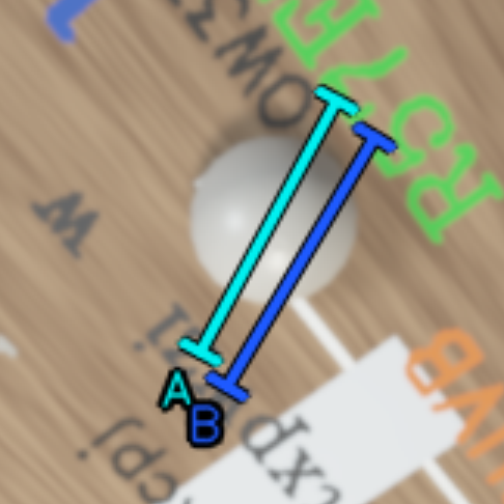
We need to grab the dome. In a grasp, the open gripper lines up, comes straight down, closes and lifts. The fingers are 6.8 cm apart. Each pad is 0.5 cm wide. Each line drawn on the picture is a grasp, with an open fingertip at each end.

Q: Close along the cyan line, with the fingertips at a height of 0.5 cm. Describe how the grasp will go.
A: It's held firmly, and lifts cleanly.
